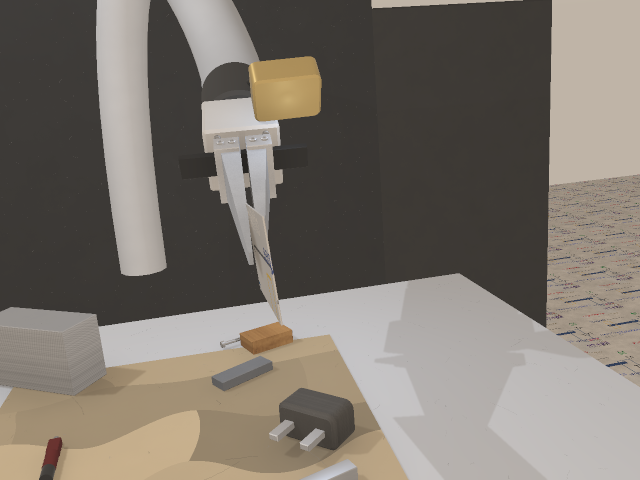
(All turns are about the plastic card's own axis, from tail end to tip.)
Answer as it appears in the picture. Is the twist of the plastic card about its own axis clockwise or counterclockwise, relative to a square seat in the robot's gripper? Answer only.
Counterclockwise

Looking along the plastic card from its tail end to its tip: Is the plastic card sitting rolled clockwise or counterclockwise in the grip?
Clockwise

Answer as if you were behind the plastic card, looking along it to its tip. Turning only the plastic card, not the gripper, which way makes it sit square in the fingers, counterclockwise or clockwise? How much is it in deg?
3 deg counterclockwise

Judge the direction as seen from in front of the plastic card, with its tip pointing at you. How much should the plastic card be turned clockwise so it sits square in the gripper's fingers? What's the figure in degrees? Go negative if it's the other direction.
3
